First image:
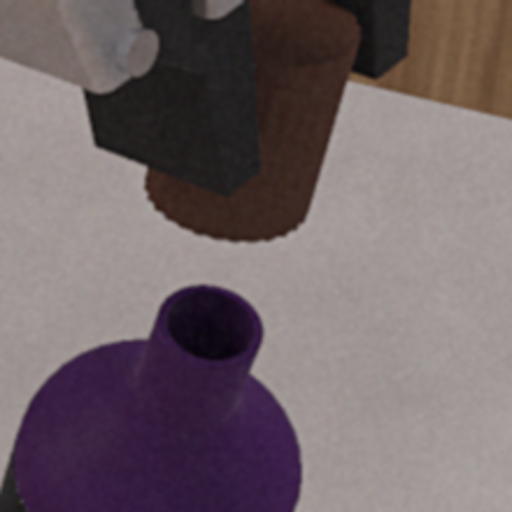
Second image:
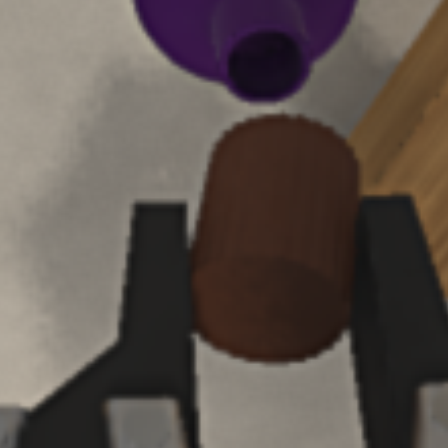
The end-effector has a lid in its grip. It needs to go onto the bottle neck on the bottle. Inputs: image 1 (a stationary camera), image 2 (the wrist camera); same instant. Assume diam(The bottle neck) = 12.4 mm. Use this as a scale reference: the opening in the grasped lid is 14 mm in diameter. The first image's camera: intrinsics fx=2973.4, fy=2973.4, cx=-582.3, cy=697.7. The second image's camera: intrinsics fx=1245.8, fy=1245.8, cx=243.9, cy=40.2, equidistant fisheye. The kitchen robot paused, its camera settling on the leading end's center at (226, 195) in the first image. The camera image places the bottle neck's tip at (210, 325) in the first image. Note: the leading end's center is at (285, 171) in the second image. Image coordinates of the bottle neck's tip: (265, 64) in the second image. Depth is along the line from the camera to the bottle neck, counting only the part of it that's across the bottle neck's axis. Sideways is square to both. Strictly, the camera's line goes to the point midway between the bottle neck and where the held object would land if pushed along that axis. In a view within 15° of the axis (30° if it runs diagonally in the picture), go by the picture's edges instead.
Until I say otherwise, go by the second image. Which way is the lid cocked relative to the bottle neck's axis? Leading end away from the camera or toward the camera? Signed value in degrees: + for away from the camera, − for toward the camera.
-8

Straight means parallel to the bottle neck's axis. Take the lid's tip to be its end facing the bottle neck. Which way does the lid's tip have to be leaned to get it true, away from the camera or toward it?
Away

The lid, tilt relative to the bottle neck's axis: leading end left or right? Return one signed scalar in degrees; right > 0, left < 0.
14

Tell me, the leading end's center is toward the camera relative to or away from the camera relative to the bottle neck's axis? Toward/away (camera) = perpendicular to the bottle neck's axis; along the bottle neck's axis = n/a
Away

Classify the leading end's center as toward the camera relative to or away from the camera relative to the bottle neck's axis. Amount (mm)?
Away, 3.6 mm
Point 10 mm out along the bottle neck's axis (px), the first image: (231, 271)
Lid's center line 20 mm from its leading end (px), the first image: (268, 37)
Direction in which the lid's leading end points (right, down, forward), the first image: [-0.04, 0.72, 0.70]
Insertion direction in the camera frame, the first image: [0.00, 0.50, 0.86]
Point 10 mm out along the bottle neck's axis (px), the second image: (274, 102)
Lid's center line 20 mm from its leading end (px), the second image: (266, 297)
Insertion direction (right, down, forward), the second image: [-0.09, -0.45, 0.89]
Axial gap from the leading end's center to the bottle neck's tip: 20.1 mm
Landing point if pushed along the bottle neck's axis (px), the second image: (267, 88)
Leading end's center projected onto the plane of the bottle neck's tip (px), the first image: (184, 308)

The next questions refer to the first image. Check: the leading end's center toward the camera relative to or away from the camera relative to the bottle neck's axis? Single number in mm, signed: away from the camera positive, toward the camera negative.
1.3
